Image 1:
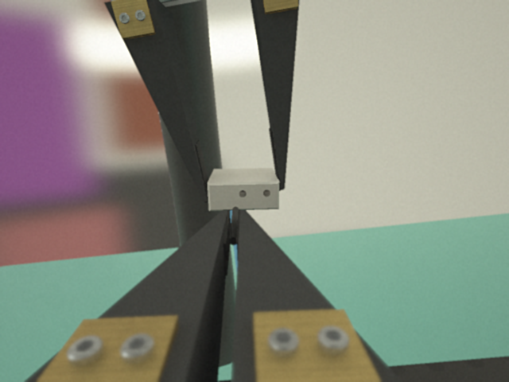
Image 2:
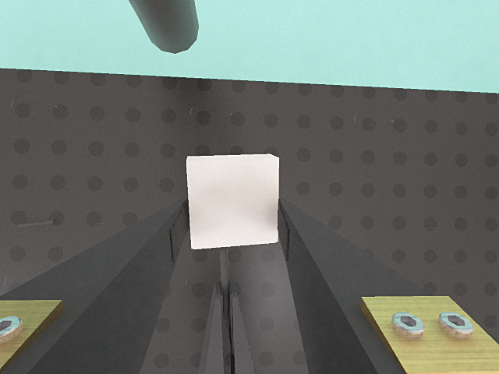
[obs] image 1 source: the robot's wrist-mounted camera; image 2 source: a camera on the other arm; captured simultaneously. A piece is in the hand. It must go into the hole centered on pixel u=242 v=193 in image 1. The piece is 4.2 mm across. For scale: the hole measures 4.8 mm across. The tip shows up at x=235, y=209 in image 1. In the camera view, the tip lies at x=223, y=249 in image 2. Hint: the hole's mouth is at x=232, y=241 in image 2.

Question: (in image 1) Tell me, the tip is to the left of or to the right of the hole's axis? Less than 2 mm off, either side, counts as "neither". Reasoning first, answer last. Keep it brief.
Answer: Tip at x=235, y=209, hole at x=242, y=193
Gap along the axis ≈ 8.0 mm
Pushed straight in, it lands at x=235, y=205
Its miss has a component of 6.3 px to the left
Scale that way ≈ 1.56 px/mm
Offset = 6.3 / 1.56 = 4.0 mm
Answer: Left

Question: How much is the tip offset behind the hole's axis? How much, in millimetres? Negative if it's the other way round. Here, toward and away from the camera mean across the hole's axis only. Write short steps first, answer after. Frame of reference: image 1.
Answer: Image 1: tip at x=235, y=209, hole at x=242, y=193
Image 2: tip at x=223, y=249, hole at x=232, y=241
Let g be the gap along the axis, d the offset away from image 1's camera, and s the offset to the right in image 1
s ≈ -4.0 mm
In image 1 it looks 9.9 mm out along the axis: 0.28 g + 0.96 d + 0.04 s = 9.9
In image 2 it looks 4.4 mm out along the axis: 0.92 g - 0.39 d - 0.07 s = 4.4
Solving: g = 7.9 mm, d = 8.2 mm
Answer: 8.2
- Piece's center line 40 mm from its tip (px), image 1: x=233, y=236
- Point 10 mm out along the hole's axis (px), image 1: x=242, y=198
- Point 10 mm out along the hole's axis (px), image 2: x=233, y=258
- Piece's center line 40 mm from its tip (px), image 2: x=225, y=310
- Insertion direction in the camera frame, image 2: [-0.01, -0.98, -0.22]
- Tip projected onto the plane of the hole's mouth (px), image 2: x=223, y=236
